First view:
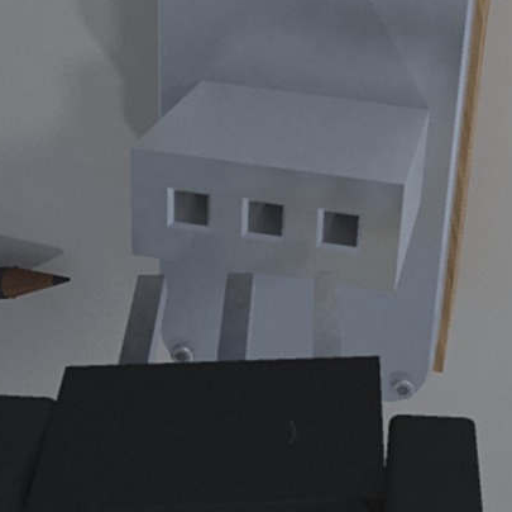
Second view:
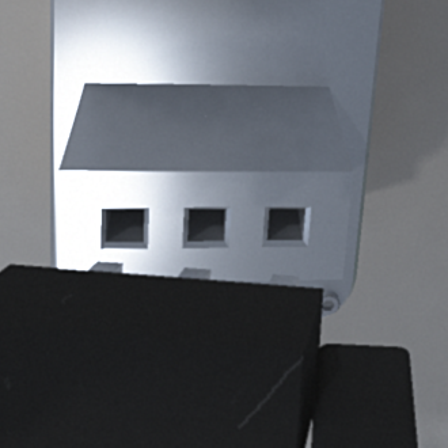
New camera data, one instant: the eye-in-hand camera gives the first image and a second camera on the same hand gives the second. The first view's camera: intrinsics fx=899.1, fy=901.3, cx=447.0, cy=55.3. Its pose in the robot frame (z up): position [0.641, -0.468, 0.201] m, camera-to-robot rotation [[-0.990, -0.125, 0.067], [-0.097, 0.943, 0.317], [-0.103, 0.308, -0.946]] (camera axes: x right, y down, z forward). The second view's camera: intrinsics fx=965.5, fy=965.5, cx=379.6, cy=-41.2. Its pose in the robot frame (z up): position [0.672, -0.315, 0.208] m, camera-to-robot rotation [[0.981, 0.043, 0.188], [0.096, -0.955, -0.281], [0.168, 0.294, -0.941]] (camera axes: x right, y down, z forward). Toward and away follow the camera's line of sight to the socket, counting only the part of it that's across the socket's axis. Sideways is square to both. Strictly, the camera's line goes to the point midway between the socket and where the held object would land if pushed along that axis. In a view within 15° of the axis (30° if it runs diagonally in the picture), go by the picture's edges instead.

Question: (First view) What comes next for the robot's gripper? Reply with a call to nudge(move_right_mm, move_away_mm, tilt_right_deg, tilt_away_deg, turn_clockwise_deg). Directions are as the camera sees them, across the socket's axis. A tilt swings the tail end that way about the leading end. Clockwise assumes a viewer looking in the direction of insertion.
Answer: nudge(-1.7, -0.5, -19, -10, 1)
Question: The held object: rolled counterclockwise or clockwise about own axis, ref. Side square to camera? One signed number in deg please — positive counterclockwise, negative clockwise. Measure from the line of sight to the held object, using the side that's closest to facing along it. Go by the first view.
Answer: 7
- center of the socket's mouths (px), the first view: [263, 220]
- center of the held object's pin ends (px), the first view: [241, 281]
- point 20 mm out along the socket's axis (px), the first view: [220, 292]
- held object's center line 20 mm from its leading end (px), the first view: [227, 409]
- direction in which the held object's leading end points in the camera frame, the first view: [-0.10, -0.58, 0.81]
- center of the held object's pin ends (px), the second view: [197, 281]
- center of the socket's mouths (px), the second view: [206, 227]
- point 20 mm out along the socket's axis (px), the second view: [206, 312]
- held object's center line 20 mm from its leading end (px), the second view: [157, 339]
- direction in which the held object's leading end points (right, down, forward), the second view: [0.04, 0.01, 1.00]
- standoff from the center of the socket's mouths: 15.0 mm
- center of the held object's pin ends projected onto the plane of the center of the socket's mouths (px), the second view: [198, 220]
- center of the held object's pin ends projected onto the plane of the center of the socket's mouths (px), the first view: [271, 229]
